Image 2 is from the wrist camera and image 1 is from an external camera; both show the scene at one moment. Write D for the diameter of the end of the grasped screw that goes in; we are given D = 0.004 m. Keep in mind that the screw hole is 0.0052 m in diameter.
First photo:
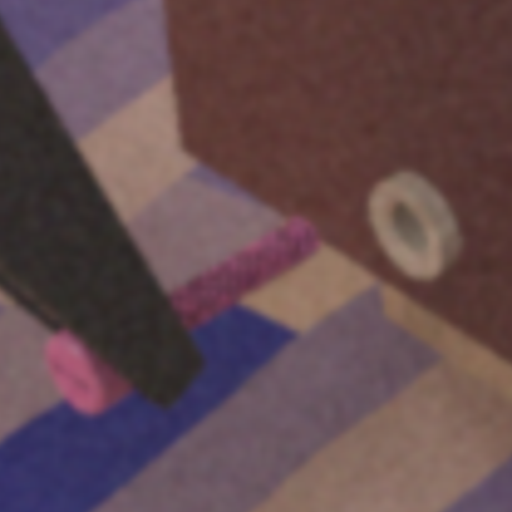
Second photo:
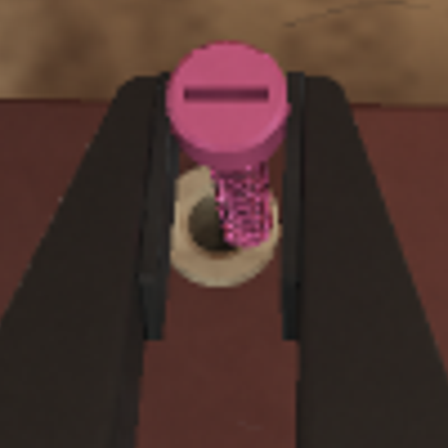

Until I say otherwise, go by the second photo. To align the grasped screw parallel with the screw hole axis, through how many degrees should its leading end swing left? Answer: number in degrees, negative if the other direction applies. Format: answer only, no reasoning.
1
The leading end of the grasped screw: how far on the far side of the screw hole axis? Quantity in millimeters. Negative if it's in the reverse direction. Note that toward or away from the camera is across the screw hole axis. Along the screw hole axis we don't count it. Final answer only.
-3
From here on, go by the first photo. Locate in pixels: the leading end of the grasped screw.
(306, 235)
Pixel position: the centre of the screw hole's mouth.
(405, 231)
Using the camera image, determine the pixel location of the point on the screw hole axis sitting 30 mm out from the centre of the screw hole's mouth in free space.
(148, 378)
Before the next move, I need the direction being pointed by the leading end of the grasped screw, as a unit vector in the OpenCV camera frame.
[0.71, -0.48, 0.51]
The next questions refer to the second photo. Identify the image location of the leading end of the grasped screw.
(247, 224)
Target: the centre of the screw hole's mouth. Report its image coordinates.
(218, 221)
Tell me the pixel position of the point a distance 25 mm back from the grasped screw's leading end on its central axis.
(228, 105)
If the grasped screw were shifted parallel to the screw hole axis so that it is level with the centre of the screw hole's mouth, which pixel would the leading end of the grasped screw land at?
(251, 257)
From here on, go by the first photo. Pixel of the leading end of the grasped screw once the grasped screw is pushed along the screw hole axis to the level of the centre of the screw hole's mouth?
(383, 192)
